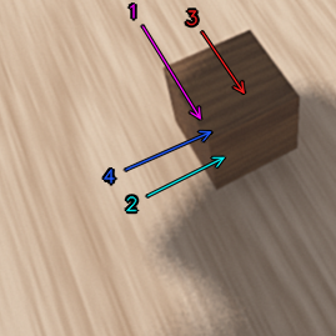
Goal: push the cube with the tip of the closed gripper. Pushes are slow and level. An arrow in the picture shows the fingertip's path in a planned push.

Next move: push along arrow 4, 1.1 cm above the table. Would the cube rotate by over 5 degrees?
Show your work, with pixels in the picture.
The push goes from [125, 169] to [210, 132].
In the picture, it goes mostly right.
The center of mass is at [233, 109]. Projected to the push's height, it's at [234, 121].
The push's line passes through the center of mass.
Pushing right, through the center of mass, slides it with almost no turn.
Answer: No
